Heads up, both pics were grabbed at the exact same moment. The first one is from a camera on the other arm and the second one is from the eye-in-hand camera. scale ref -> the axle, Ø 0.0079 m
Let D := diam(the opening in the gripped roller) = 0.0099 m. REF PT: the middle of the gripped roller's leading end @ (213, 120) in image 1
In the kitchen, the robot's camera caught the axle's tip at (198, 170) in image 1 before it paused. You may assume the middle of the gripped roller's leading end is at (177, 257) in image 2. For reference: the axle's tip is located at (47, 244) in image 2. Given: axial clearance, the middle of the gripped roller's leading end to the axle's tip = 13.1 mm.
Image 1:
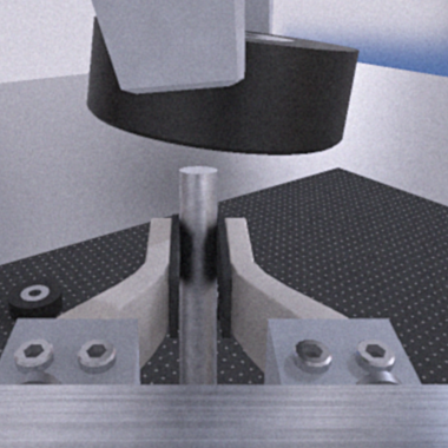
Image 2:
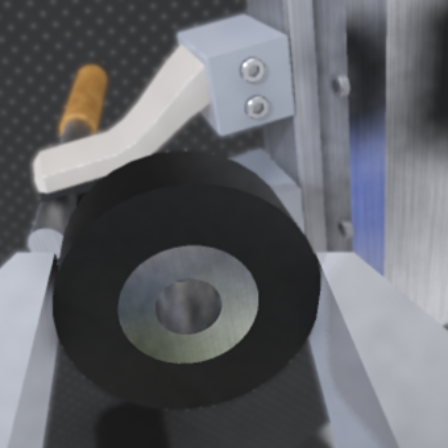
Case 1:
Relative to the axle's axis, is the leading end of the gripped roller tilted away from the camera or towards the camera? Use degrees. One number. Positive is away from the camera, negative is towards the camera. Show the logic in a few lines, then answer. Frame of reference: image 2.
Leading end at (177, 257)
10 mm back along its center line: (185, 292)
If it were straight, that would be at (180, 299)
The difference has a component of 7.2 px towards the camera
At about 4.93 px/mm, that's 7.2 / 4.93 = 1.5 mm
Its tail end leans asin(1.5 / 10) = 9° that way, so its leading end points away from the camera
Final answer: +9
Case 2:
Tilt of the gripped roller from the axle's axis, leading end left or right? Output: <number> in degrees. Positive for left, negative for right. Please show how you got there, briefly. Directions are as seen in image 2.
Leading end at (177, 257)
10 mm back along its center line: (185, 292)
If it were straight, that would be at (180, 299)
The difference has a component of 3.3 px right
At about 6.46 px/mm, that's 3.3 / 6.46 = 0.5 mm
Its tail end leans asin(0.5 / 10) = 3° that way, so its leading end points left
Final answer: +3
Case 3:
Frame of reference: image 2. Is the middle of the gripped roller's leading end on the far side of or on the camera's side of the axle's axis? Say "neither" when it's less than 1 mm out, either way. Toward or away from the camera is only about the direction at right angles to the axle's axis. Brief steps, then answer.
Image 2: leading end at (177, 257), axle at (47, 244)
Image 1: leading end at (213, 120), axle at (198, 170)
Let g be the gap along the axis, d the offset away from image 2's camera, and s the offset to the right in image 2
s ≈ 24.0 mm
In image 2 it looks -2.9 mm out along the axis: 0.63 g + 0.76 d - 0.14 s = -2.9
In image 1 it looks 7.8 mm out along the axis: 0.98 g + 0.06 d - 0.18 s = 7.8
Solving: g = 13.0 mm, d = -10.2 mm
Final answer: Camera's side
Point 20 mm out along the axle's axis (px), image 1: (198, 72)
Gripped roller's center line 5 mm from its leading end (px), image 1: (217, 89)
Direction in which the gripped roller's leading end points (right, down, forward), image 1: [-0.12, 0.97, 0.22]
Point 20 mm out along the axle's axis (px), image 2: (27, 319)
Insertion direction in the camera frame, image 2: [0.00, -0.50, 0.87]
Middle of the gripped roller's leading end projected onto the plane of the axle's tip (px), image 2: (174, 214)
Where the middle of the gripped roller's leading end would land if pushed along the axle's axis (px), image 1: (213, 201)
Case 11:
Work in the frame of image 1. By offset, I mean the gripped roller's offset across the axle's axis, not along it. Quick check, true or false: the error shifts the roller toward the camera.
True
